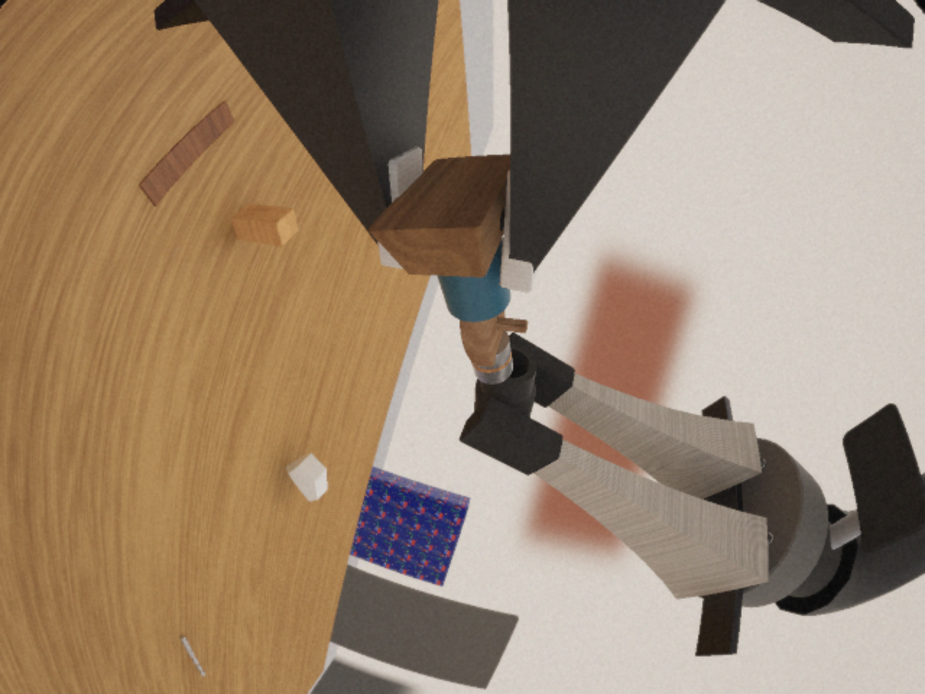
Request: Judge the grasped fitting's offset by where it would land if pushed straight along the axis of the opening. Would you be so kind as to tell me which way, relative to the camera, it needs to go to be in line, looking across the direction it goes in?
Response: Away from the camera
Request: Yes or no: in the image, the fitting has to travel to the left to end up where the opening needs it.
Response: No
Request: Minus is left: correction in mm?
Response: 4.0 mm
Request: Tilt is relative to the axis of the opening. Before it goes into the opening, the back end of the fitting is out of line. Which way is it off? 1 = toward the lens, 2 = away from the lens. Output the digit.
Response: 1
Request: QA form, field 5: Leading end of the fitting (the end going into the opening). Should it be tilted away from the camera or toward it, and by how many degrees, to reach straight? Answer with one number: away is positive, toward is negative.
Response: -5°
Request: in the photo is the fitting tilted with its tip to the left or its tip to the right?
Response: right
